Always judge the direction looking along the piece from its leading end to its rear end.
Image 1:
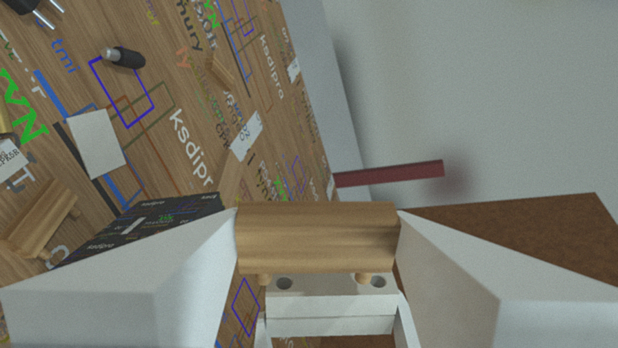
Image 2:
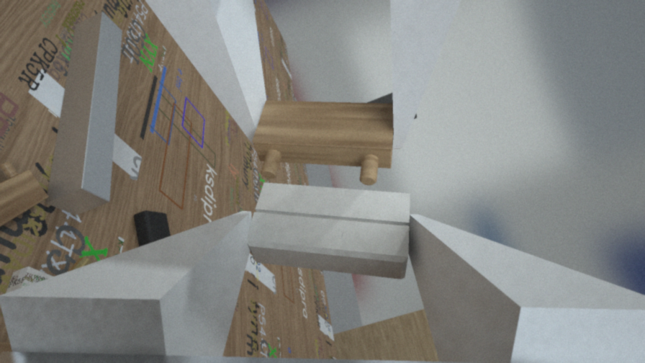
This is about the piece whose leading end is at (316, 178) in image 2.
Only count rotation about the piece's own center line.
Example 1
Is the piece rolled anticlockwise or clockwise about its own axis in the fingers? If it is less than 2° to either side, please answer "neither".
clockwise
